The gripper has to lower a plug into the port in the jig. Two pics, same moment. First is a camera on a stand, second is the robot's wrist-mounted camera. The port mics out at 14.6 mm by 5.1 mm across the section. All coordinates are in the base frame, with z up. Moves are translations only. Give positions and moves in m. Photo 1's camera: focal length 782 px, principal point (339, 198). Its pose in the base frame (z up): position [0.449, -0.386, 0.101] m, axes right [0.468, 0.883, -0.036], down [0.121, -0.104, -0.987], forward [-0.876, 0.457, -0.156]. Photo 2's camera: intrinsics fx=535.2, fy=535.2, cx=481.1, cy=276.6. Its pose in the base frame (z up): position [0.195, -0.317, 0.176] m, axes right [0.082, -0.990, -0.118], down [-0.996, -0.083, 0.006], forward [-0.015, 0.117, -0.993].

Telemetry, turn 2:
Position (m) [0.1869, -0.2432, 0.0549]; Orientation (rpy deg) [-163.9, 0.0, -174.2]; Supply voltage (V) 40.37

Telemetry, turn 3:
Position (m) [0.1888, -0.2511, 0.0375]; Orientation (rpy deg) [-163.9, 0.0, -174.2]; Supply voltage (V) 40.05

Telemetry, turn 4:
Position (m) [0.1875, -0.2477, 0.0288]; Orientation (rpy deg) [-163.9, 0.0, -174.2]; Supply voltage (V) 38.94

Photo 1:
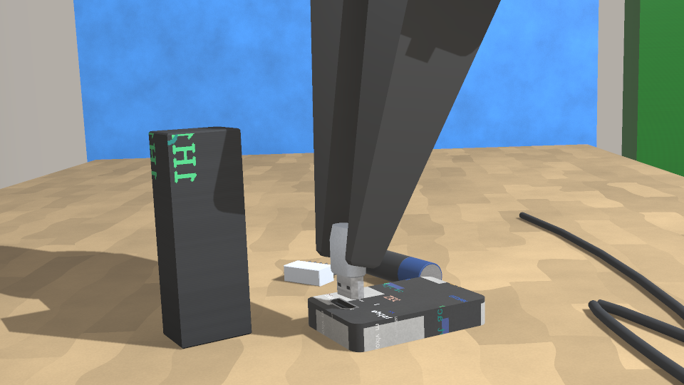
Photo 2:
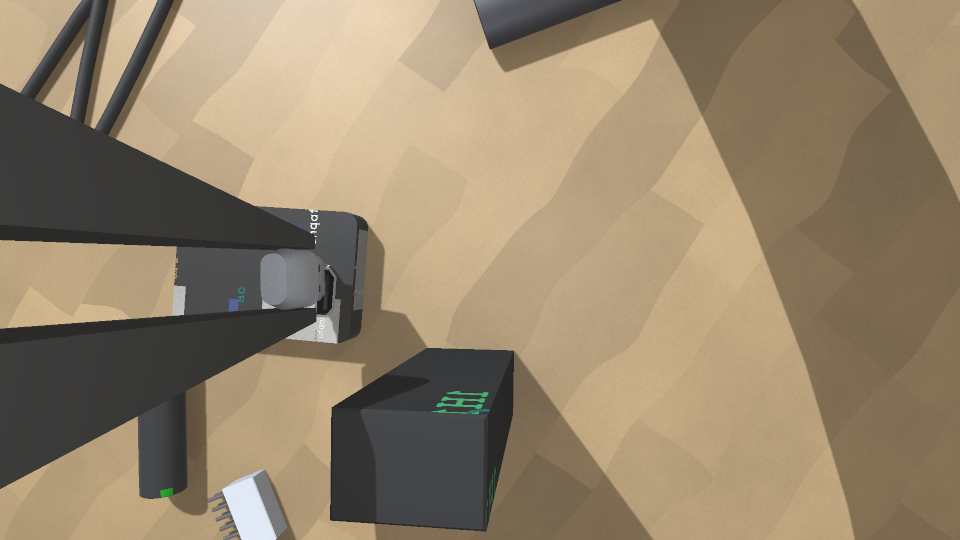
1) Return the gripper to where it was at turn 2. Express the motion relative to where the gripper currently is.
[-0.0006, 0.0045, 0.0261]
